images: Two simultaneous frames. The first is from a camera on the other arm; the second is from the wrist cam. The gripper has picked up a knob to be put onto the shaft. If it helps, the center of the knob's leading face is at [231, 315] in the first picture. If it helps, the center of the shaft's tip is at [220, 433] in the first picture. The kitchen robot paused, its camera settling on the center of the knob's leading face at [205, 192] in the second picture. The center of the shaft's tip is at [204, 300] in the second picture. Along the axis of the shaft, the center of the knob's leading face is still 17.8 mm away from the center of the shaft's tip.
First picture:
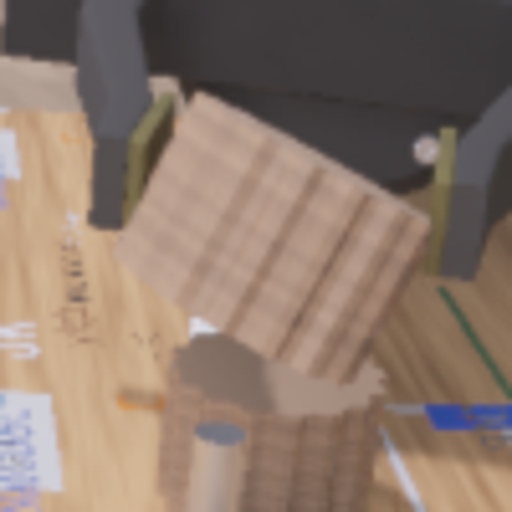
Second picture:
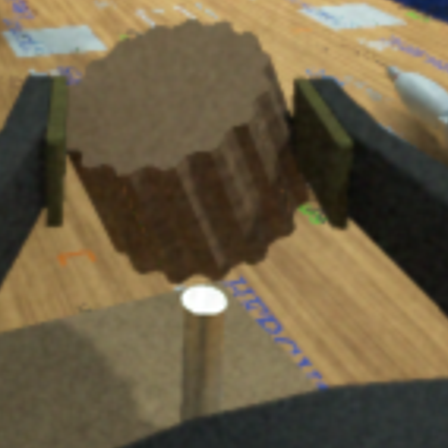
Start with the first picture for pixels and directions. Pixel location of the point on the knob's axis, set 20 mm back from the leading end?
[308, 178]
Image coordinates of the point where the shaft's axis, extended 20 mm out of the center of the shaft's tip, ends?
[236, 293]
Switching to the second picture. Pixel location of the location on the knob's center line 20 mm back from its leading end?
[166, 101]
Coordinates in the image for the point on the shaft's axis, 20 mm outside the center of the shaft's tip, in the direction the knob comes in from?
[207, 187]
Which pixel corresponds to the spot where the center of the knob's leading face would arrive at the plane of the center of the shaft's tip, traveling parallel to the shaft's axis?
[202, 291]
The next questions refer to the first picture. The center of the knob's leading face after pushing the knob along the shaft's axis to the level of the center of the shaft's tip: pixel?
[217, 440]
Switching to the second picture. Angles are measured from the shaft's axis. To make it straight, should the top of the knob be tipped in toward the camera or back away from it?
It should be tipped 19 degrees back away from the camera.
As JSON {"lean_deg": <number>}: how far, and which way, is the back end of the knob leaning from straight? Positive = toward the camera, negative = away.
{"lean_deg": 19}
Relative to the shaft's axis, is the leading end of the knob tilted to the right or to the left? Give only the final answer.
right
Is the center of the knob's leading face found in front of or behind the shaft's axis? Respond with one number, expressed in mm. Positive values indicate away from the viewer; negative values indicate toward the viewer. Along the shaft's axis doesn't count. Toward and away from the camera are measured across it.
2.3
